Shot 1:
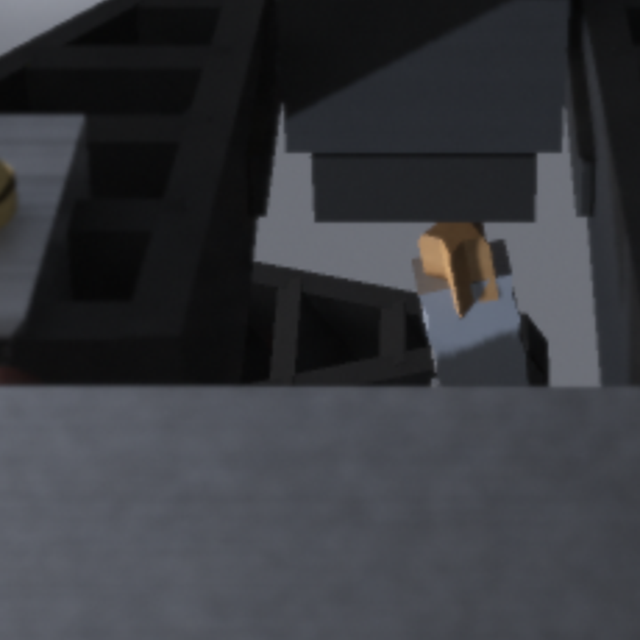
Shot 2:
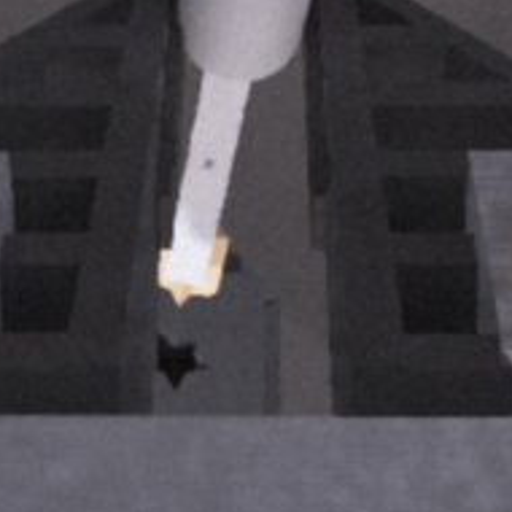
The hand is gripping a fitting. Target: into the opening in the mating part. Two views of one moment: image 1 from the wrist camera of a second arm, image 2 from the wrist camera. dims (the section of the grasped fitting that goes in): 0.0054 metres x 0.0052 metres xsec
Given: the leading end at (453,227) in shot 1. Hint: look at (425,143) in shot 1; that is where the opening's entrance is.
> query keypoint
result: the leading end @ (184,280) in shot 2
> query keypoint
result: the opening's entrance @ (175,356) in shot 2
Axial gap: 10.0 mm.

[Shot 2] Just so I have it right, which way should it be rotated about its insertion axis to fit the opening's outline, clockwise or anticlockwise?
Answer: Anticlockwise

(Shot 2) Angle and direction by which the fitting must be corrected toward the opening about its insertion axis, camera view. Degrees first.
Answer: 9.8° counterclockwise

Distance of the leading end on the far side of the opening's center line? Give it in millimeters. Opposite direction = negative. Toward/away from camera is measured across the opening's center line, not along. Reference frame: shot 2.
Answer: 2

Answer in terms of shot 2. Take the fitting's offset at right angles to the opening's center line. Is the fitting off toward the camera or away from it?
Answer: away

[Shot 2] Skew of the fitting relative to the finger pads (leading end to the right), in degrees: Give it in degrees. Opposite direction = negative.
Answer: -8.6

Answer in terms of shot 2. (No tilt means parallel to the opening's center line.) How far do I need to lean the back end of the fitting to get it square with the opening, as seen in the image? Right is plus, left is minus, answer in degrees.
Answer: -9.2°

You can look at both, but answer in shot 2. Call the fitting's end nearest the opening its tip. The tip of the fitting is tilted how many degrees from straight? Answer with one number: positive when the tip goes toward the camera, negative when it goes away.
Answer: +5.7°

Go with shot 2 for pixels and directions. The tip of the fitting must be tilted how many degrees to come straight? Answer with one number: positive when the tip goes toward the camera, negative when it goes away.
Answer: -5.7°
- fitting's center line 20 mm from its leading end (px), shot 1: (480,363)
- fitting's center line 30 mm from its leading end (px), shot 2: (233,49)
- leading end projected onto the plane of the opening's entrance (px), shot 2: (188,333)
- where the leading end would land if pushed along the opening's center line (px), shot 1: (454,133)

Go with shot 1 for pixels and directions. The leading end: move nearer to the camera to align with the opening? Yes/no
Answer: yes
